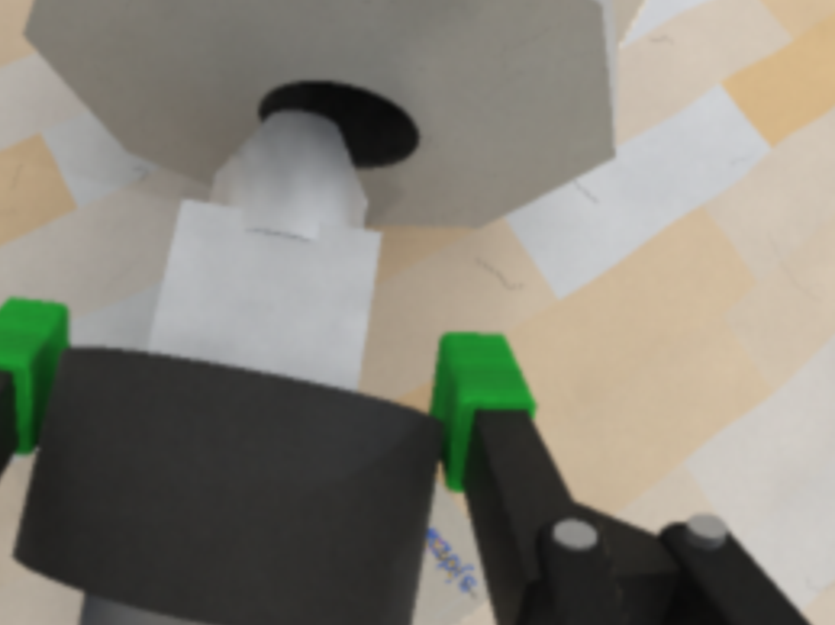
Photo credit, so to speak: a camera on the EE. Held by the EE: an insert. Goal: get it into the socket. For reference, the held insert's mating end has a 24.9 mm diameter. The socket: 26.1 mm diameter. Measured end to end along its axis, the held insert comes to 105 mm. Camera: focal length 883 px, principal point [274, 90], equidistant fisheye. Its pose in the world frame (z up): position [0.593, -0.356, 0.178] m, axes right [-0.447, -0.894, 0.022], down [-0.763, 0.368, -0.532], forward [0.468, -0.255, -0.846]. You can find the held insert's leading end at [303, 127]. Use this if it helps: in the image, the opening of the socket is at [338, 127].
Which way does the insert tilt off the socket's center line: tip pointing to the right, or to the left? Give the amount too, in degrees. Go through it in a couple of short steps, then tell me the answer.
Tip at [303, 127]
50 mm back along its center line: [244, 427]
If it were straight, that would be at [229, 420]
The difference has a component of 16.3 px to the right
At about 6.86 px/mm, that's 16.3 / 6.86 = 2.4 mm
Its tail end leans asin(2.4 / 50) = 3° that way, so its tip points to the left
So: 3° left
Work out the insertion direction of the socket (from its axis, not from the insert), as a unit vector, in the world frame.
[0.77, -0.64, 0.00]
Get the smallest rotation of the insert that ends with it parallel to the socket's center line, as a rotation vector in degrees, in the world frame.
[3, 4, -2]
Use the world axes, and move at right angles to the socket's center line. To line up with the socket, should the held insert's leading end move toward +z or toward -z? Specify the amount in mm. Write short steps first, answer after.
Move to the right ≈ 5.8 mm, along [-0.64, -0.77, -0.05]
Move further from the camera ≈ 2.3 mm, along [0.03, 0.04, -1.00]
z: 5.8 × -0.05 + 2.3 × -1.0 = -2.6 mm
So: 2.6 mm -z
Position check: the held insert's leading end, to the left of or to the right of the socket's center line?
left
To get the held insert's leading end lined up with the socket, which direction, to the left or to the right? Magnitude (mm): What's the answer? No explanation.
5.8 mm right
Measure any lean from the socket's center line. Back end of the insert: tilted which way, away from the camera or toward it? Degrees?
Away from the camera, 5°
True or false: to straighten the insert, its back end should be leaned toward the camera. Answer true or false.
true
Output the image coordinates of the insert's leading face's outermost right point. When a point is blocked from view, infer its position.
[339, 134]
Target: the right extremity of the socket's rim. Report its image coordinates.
[412, 145]
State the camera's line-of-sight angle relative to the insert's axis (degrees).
65
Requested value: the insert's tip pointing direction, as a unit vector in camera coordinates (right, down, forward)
[0.18, -0.87, 0.45]
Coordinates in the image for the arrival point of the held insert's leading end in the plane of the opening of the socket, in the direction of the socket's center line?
[306, 113]
